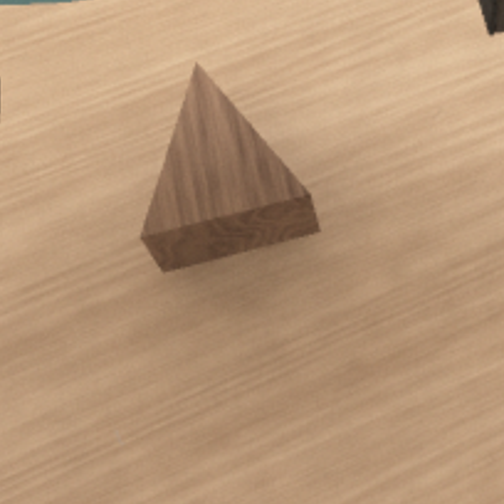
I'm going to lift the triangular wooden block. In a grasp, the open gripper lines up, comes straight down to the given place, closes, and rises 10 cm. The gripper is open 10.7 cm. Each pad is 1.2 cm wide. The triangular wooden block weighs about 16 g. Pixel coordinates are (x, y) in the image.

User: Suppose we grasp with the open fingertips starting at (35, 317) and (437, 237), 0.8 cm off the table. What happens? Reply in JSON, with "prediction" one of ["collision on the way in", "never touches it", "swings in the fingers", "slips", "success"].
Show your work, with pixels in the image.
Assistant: Way in: clear.
Between the pads: nothing. They close 0.3 cm to the side of it.
Answer: {"prediction": "never touches it"}
